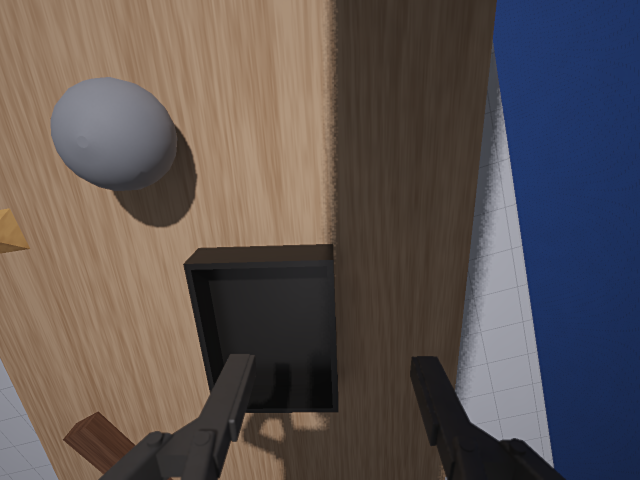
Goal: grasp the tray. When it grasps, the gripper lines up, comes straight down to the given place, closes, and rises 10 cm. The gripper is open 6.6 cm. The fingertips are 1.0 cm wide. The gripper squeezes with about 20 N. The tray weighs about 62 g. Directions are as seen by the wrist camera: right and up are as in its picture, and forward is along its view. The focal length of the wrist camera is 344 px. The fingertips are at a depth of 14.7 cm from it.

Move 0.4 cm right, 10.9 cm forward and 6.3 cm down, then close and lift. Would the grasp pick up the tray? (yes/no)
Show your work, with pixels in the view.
Open fingertips: (288, 395) and (377, 396)
Their height above the table: 1.4 cm
Way in: a finger hits the tray at (285, 408).
Answer: no
